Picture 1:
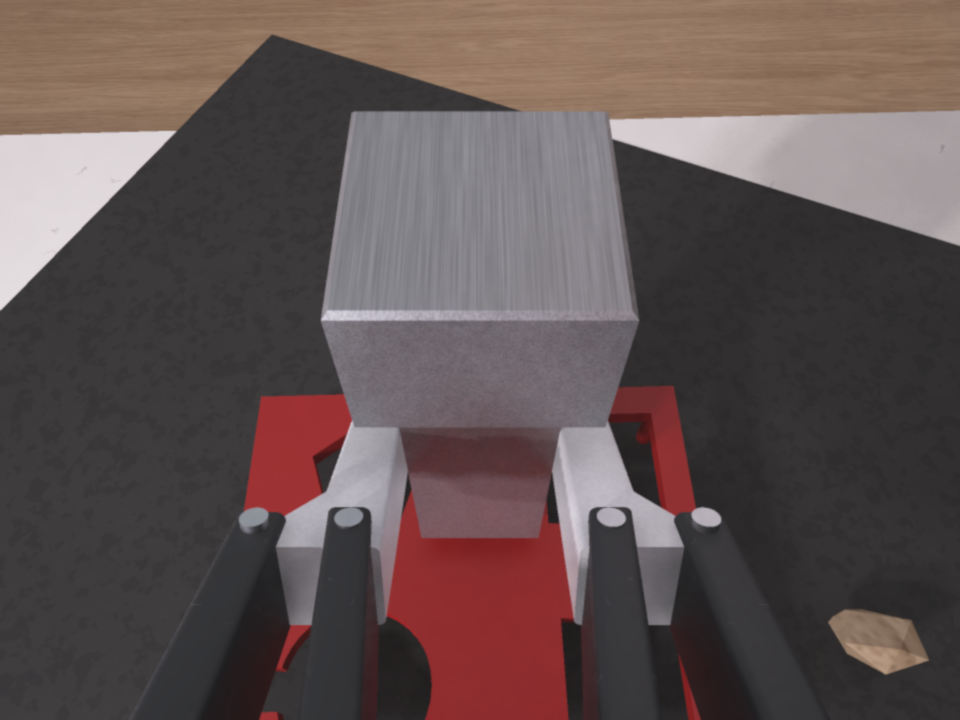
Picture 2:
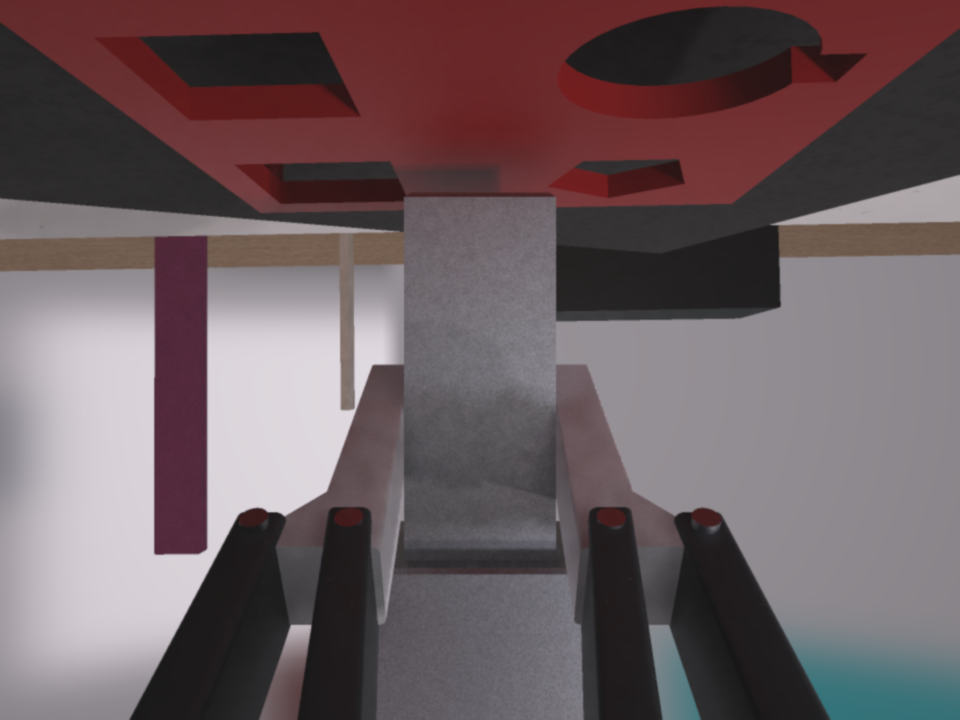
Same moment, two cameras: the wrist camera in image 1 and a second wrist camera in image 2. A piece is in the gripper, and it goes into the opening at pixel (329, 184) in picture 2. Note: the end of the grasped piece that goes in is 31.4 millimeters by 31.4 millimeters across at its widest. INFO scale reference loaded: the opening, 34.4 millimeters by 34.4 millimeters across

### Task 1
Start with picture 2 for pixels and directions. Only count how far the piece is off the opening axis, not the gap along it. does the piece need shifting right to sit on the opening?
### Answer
no
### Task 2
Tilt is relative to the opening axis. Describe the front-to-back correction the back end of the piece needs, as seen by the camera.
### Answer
Leaning toward the camera
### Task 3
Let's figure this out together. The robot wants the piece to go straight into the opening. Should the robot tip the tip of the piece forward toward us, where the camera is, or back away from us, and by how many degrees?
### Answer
Back away from us, 2.1 degrees.
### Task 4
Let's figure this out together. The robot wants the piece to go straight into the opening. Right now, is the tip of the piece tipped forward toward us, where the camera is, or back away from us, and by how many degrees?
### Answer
Forward toward us, 2.1 degrees.
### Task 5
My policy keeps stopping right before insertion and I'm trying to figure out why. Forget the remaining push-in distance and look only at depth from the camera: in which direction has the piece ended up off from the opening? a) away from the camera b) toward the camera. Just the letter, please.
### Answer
b
